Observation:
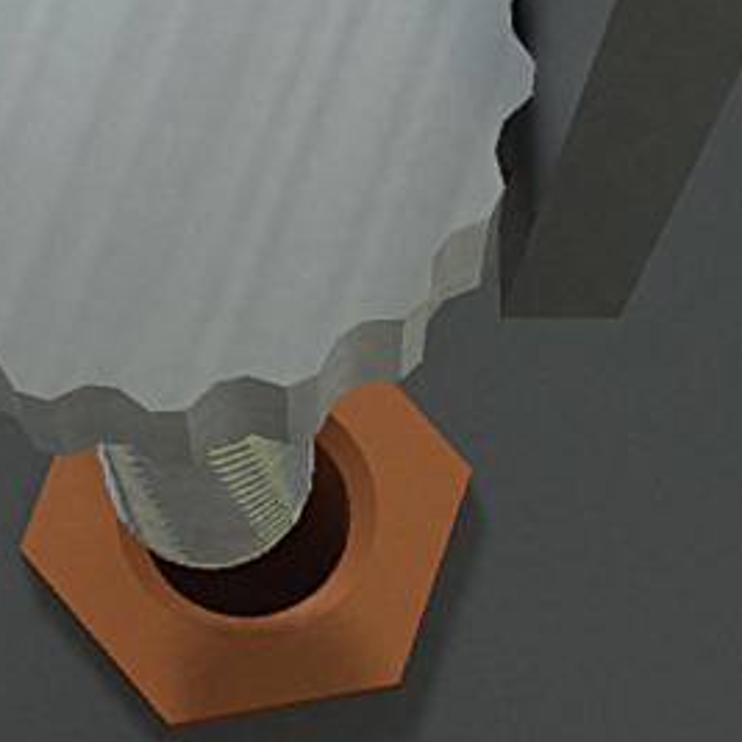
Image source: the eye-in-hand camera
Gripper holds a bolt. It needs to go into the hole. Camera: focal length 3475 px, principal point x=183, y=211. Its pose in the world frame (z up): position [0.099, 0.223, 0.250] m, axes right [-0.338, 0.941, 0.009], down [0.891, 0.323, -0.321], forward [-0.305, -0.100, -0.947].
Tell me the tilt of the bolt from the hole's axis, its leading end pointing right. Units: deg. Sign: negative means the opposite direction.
2.7
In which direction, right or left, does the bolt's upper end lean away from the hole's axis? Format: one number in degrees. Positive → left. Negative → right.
2.7
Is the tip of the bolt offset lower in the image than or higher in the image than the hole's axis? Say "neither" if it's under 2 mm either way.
neither
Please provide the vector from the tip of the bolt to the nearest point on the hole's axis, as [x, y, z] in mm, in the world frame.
[-0.2, 2.4, 0.0]
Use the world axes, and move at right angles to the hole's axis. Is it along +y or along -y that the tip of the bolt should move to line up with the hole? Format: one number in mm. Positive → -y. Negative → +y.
-2
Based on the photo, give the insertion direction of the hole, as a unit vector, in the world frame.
[0.00, 0.00, -1.00]
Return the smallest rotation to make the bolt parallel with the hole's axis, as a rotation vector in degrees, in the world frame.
[-2, -3, 0]
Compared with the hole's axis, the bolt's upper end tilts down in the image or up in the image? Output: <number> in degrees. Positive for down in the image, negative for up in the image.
1.7
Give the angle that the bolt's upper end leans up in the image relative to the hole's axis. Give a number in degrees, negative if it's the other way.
-1.7
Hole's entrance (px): x=246, y=509
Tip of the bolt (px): x=210, y=471
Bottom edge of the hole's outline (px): x=247, y=612
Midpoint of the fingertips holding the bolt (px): x=155, y=196
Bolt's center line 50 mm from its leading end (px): x=175, y=220
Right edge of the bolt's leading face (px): x=309, y=470
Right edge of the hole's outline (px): x=352, y=509
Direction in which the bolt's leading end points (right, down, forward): [0.04, 0.29, 0.96]
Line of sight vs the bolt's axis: 12.8 degrees
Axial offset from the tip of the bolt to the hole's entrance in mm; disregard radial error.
Unclear when looking along the axis: roughly 0 to 14 mm. A side view would settle it.
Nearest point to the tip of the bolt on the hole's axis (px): x=249, y=481
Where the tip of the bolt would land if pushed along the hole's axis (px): x=208, y=499
